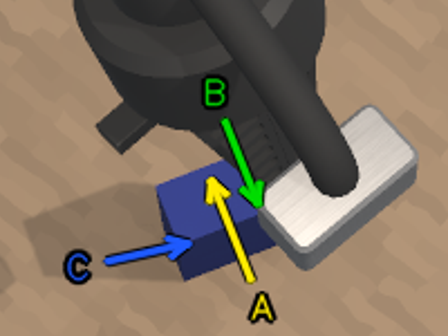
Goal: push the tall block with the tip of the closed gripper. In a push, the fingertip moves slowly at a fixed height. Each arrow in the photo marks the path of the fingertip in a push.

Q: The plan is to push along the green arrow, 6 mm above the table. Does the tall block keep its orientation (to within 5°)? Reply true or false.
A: false
